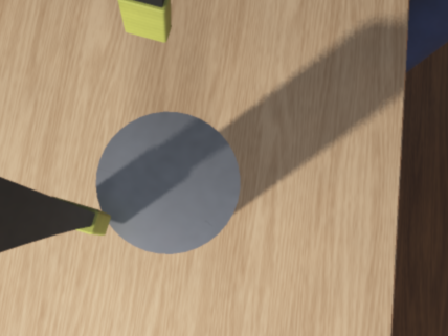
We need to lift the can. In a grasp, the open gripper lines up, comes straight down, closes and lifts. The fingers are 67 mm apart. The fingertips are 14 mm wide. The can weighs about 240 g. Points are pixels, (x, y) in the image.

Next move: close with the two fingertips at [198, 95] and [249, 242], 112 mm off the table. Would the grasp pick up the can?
No.
